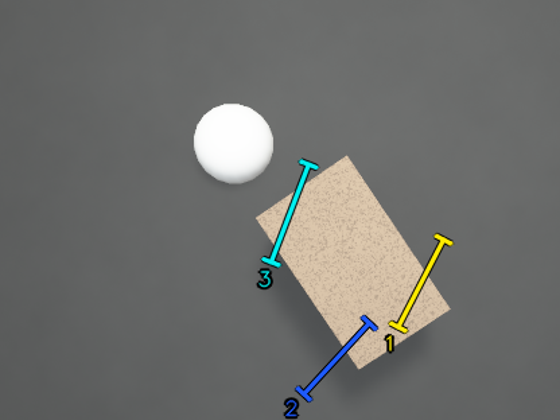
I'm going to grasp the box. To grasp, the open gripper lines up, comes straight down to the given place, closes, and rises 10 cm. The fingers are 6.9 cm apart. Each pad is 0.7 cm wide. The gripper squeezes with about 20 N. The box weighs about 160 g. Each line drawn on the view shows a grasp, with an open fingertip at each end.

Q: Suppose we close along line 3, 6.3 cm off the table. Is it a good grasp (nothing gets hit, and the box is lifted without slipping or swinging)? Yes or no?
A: No
